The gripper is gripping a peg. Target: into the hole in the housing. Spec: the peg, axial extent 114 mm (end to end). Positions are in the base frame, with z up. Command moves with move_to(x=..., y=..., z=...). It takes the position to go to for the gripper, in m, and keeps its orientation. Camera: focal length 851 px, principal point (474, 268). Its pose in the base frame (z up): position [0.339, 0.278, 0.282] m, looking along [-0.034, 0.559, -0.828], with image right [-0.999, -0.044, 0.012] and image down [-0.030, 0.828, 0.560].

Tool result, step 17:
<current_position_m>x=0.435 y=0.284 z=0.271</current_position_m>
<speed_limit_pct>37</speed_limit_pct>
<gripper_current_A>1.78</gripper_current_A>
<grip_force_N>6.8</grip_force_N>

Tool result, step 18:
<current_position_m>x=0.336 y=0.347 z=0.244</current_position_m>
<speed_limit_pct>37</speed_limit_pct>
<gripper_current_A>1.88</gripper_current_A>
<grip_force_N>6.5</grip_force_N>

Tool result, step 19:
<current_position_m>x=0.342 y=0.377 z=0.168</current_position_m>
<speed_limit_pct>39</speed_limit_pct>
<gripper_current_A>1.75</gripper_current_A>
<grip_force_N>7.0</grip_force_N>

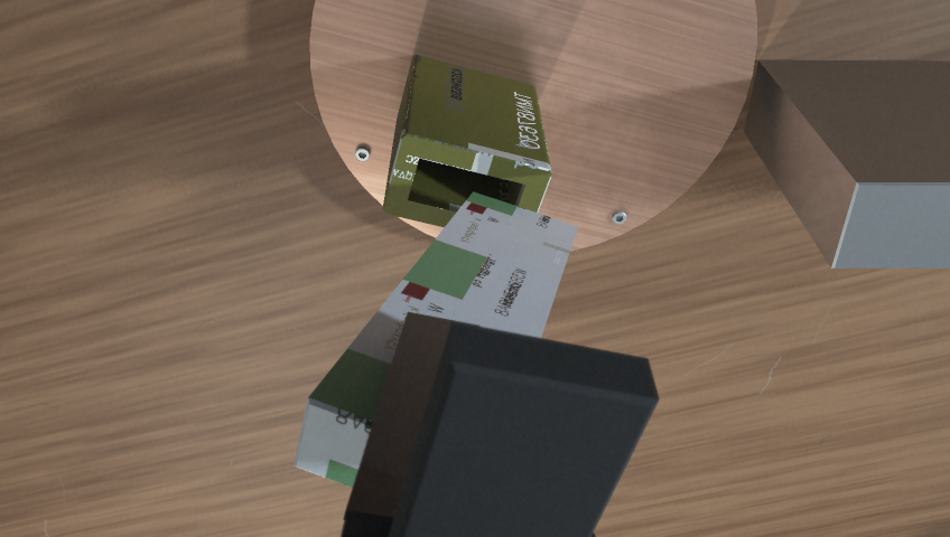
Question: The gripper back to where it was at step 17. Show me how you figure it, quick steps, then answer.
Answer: Now at x=0.342 y=0.377 z=0.168
Move by x=0.093 y=-0.093 z=0.103
x: 0.342 + 0.093 = 0.435
y: 0.377 - 0.093 = 0.284
z: 0.168 + 0.103 = 0.271
Answer: move_to(x=0.435, y=0.284, z=0.271)
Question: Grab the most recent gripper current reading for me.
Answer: 1.75 A
